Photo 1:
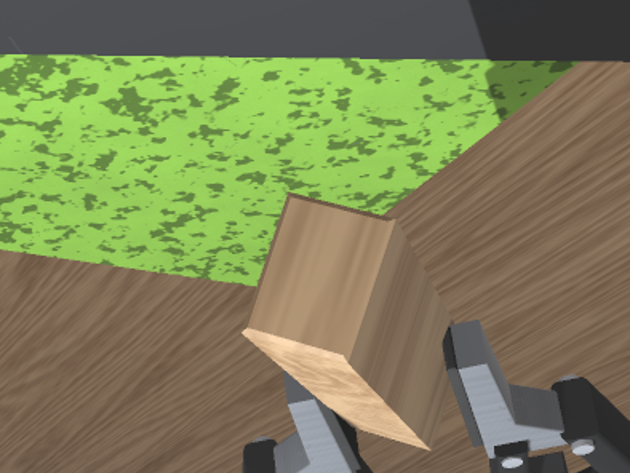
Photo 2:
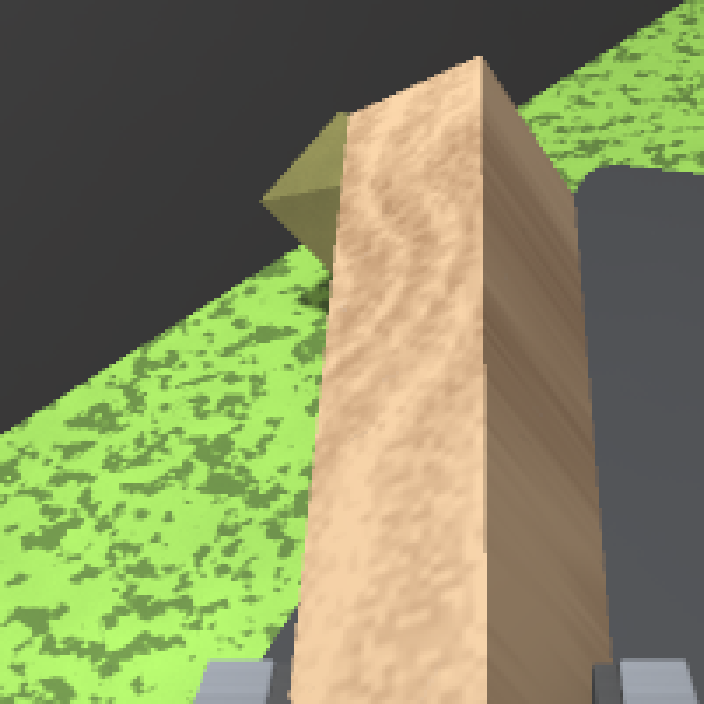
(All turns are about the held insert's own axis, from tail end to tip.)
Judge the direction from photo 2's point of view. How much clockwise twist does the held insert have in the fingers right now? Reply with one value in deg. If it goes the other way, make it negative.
-28.5
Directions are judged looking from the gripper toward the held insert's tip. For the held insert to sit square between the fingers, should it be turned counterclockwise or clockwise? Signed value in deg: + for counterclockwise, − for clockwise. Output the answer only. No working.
-28.5
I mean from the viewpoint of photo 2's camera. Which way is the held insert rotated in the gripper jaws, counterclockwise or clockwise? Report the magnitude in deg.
28.5° counterclockwise
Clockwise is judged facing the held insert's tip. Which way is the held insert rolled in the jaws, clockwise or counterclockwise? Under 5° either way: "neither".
clockwise
